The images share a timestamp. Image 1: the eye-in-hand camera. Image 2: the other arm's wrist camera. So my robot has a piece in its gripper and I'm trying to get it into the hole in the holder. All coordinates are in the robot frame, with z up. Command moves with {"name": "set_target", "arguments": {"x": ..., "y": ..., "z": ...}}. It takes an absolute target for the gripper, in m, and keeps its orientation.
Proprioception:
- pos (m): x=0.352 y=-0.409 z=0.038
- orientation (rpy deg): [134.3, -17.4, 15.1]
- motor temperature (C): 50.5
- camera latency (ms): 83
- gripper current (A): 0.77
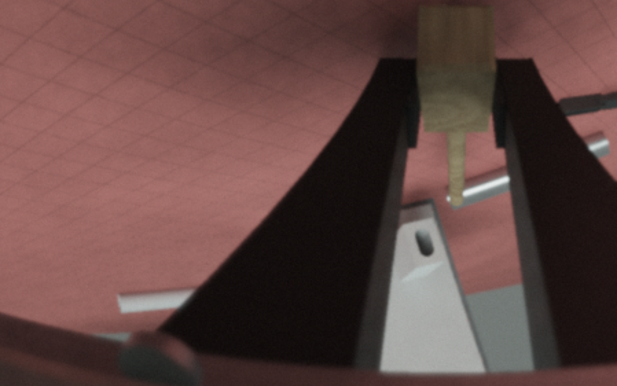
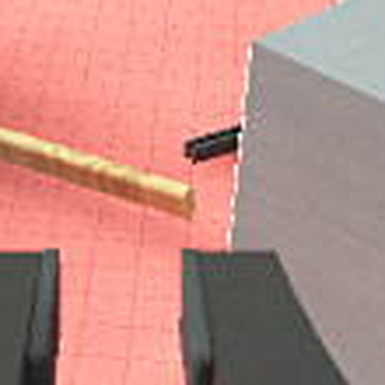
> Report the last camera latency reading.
83 ms
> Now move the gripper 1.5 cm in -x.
{"name": "set_target", "arguments": {"x": 0.337, "y": -0.409, "z": 0.038}}
